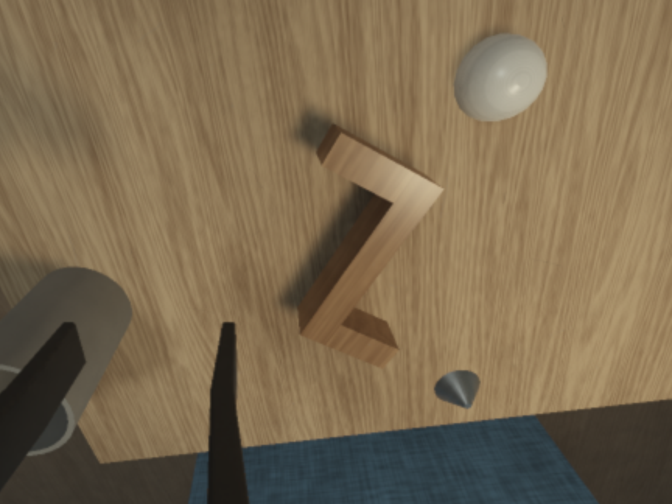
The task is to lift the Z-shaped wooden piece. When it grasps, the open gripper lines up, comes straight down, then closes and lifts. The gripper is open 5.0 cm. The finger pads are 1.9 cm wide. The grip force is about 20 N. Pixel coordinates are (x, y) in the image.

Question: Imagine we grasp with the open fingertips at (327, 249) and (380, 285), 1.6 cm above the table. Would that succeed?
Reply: Yes
